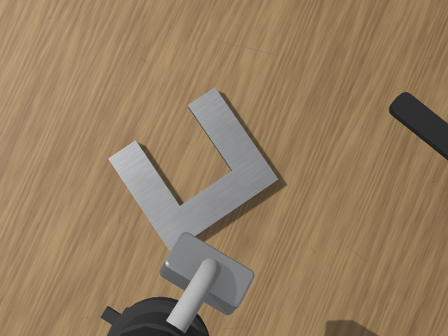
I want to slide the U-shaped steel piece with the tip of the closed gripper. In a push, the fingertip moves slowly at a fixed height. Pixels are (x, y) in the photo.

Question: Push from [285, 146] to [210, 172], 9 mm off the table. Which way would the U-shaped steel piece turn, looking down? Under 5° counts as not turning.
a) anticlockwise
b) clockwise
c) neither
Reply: c
